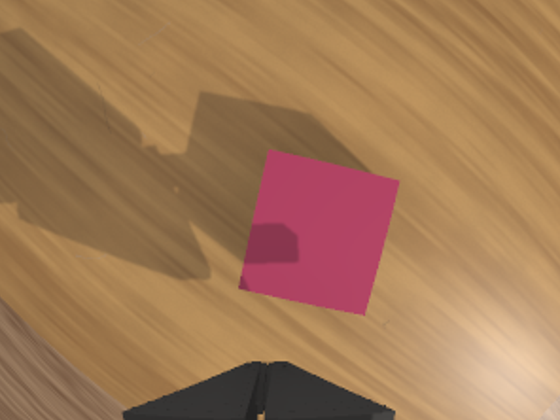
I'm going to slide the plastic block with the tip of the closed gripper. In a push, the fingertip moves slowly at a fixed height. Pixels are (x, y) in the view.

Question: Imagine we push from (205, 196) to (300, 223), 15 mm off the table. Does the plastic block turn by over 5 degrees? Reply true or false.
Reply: false

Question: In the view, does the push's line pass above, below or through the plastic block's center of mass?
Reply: Through it

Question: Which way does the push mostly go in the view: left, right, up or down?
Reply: right
